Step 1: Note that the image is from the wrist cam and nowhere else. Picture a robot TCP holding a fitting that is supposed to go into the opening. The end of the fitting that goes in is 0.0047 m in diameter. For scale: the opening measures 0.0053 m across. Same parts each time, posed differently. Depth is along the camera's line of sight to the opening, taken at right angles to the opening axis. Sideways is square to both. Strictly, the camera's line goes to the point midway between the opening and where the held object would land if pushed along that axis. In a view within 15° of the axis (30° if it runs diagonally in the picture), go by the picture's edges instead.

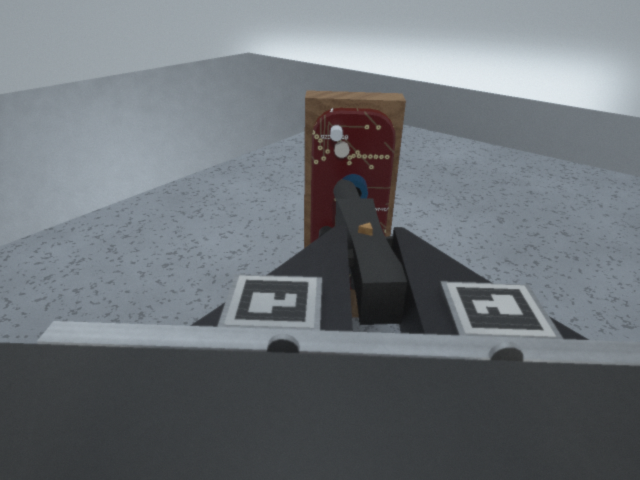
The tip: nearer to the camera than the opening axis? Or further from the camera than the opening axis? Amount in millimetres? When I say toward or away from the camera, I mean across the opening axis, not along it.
3.5 mm nearer
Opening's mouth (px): (353, 193)
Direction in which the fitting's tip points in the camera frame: [-0.09, -0.46, 0.89]

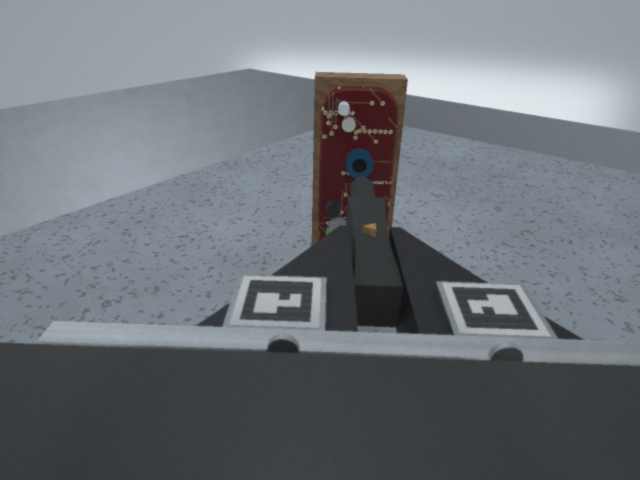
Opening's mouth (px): (359, 166)
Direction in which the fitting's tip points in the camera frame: [0.03, -0.48, 0.88]

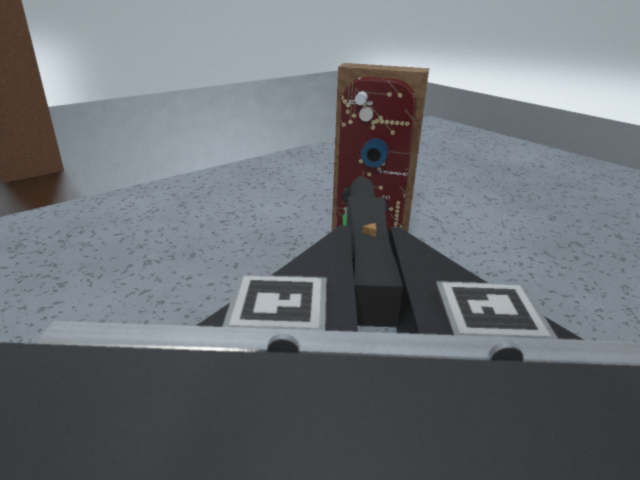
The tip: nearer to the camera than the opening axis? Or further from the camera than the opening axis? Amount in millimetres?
1.7 mm further
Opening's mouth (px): (373, 155)
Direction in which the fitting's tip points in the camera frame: [0.03, -0.48, 0.88]

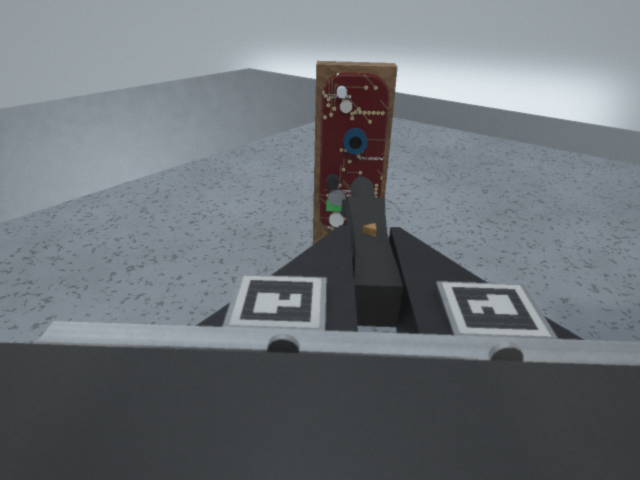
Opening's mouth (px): (355, 143)
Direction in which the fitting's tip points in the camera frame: [0.03, -0.48, 0.88]

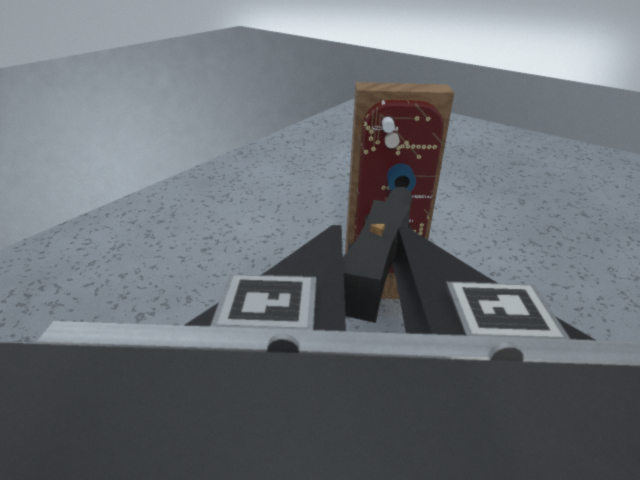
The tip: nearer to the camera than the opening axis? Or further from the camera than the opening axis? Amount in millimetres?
1.9 mm nearer
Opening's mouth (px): (402, 182)
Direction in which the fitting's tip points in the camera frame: [0.30, -0.40, 0.87]

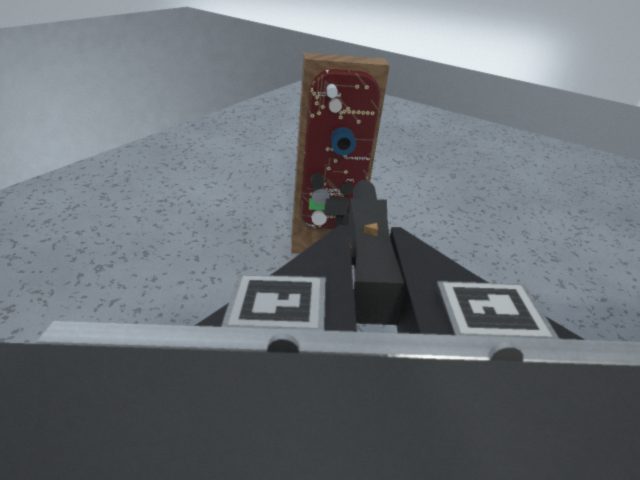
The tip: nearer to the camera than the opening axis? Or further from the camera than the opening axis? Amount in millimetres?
0.1 mm nearer
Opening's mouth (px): (344, 144)
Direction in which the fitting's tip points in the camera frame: [0.04, -0.45, 0.89]

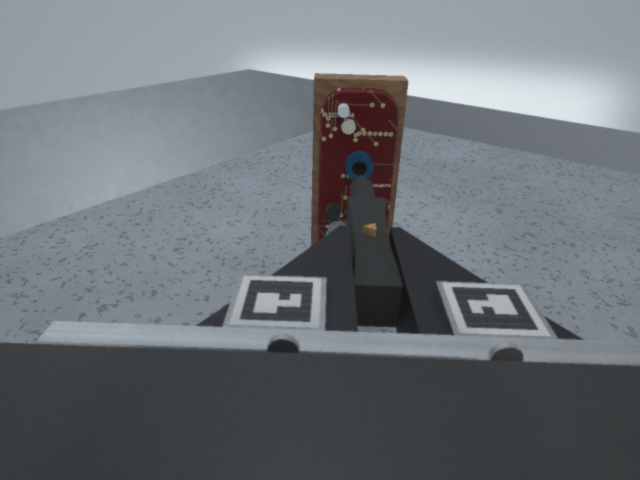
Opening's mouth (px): (359, 168)
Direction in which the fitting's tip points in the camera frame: [0.03, -0.48, 0.88]

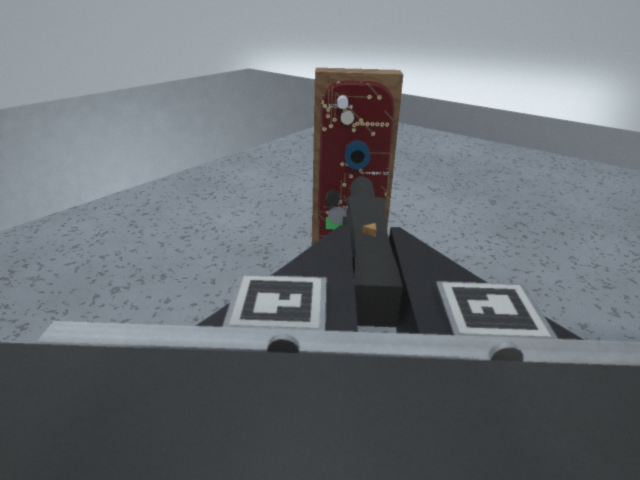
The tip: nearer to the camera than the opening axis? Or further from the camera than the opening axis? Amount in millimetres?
0.0 mm
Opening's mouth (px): (357, 157)
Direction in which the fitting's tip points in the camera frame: [0.03, -0.48, 0.88]
